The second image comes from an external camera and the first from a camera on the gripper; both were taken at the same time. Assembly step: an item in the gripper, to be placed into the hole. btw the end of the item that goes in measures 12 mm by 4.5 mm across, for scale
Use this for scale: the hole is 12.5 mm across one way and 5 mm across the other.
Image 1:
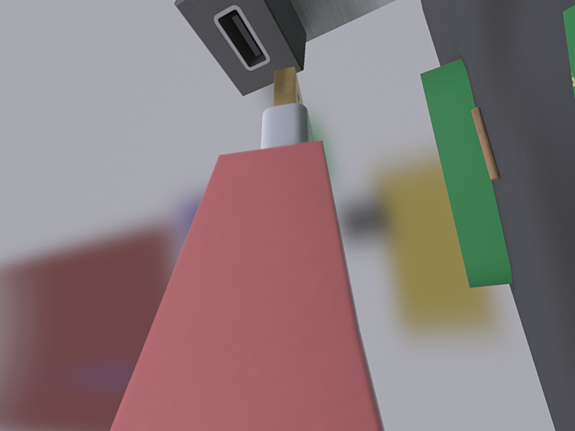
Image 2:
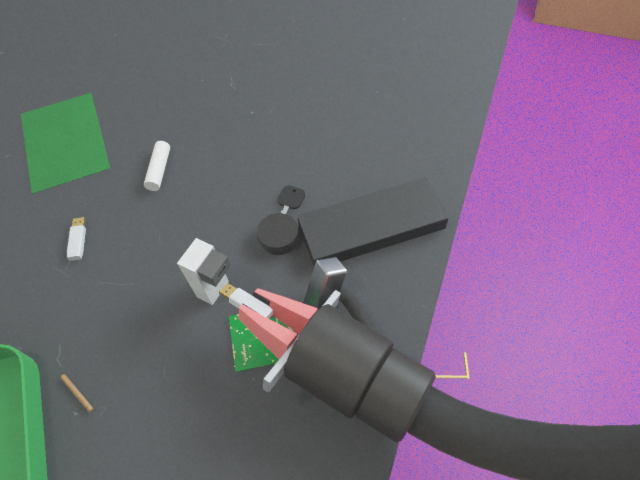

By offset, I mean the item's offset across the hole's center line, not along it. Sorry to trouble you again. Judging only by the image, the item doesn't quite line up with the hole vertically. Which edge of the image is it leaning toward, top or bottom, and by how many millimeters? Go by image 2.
Bottom, 13 mm

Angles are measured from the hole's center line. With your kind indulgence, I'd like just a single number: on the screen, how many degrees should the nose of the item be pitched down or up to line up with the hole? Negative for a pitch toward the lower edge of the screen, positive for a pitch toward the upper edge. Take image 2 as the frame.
-5°

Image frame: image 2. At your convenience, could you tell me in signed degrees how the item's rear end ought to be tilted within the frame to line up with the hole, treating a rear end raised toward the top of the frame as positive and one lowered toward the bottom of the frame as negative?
+5°

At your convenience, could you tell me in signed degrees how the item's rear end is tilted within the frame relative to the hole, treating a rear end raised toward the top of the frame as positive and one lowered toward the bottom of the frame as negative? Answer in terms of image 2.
-5°

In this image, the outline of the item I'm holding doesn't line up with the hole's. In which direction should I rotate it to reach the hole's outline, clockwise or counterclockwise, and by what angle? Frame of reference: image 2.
Counterclockwise, 16°.

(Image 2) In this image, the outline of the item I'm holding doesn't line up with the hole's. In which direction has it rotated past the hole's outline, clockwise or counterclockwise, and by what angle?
Clockwise, 16°.

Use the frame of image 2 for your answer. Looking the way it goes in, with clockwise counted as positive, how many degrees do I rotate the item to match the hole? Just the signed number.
-16
